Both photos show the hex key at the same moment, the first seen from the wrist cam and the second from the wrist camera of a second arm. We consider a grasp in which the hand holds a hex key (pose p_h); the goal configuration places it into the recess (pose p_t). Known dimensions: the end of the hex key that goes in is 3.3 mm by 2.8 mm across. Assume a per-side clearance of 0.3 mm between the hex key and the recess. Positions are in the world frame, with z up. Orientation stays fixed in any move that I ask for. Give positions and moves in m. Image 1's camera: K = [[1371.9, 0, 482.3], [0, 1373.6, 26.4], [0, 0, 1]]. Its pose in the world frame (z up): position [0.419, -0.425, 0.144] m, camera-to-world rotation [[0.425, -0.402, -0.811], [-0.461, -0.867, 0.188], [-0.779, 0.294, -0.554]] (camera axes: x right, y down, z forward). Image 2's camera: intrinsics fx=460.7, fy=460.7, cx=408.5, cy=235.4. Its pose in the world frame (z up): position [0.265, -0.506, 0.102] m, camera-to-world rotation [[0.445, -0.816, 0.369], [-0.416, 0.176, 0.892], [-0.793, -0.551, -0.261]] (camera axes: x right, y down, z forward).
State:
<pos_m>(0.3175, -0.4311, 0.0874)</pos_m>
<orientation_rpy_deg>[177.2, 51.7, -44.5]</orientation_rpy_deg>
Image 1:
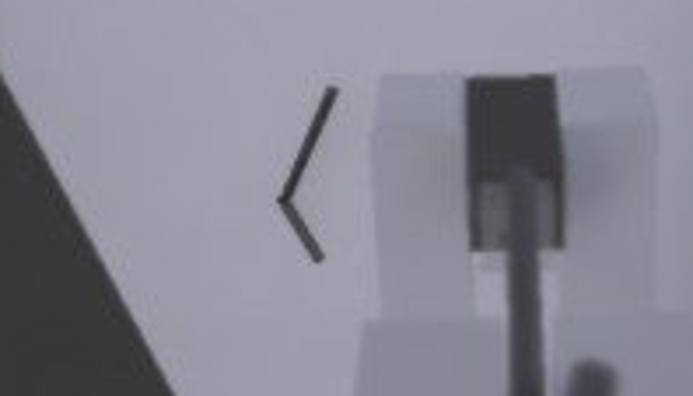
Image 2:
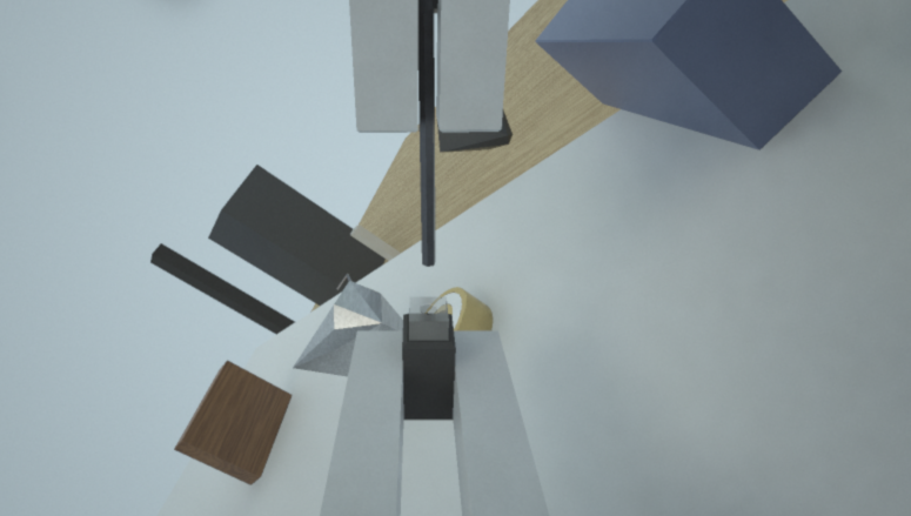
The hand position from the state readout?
(0.3175, -0.4311, 0.0874)
